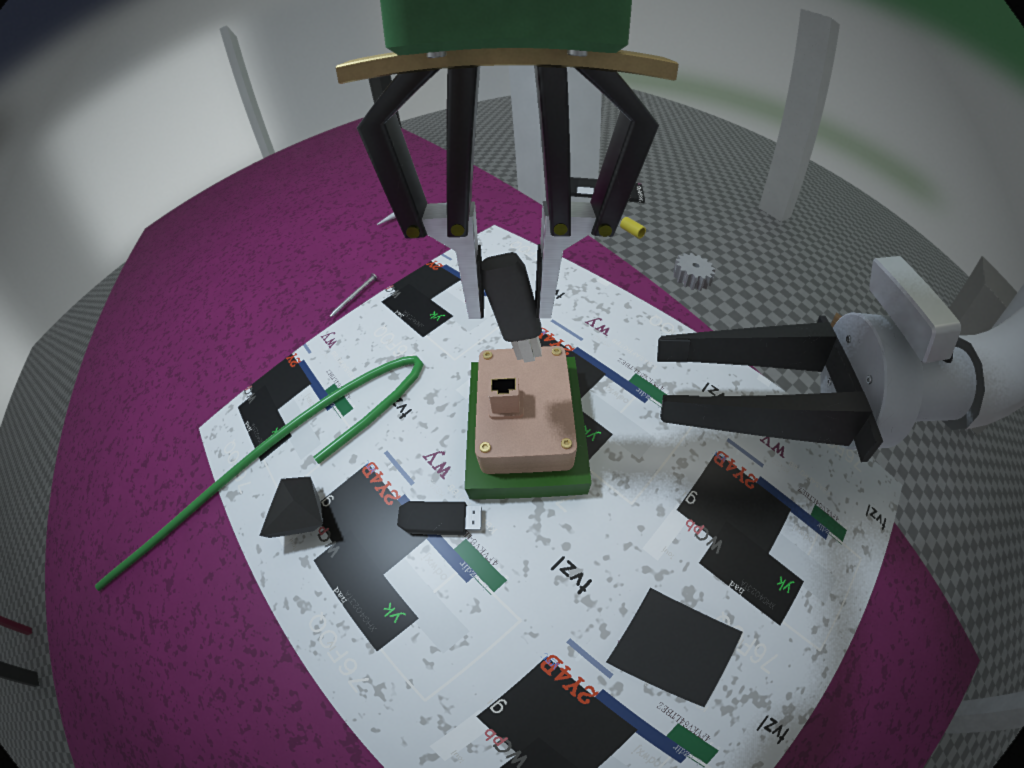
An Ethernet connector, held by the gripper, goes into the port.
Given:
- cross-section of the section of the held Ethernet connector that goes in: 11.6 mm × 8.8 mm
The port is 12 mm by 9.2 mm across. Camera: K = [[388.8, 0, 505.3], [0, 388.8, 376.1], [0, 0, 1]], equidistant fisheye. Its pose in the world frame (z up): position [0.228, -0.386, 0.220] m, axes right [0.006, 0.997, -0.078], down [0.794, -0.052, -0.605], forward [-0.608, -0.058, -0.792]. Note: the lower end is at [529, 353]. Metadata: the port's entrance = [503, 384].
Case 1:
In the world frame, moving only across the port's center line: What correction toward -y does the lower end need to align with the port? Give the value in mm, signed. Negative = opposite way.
14.1
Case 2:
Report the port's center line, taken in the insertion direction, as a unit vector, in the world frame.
[0.00, 0.00, -1.00]
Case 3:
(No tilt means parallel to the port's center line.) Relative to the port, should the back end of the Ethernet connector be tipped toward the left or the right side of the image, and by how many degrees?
Toward the right side, 9.9 degrees
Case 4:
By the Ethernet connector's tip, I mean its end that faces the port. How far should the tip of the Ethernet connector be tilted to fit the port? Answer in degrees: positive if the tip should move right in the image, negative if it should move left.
-9.9°
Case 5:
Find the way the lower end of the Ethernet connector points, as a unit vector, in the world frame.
[0.01, 0.17, -0.98]
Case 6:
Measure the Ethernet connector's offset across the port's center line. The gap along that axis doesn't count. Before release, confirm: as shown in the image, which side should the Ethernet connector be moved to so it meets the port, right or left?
Left
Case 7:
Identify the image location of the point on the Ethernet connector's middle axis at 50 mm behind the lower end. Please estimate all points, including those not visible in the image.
[502, 269]
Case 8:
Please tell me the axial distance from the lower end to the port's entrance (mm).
22.5 mm
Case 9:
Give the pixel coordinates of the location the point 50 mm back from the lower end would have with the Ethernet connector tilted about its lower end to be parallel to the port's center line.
[524, 267]
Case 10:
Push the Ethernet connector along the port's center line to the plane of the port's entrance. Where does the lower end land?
[530, 381]
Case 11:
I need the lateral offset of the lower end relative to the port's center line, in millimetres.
14.1 mm
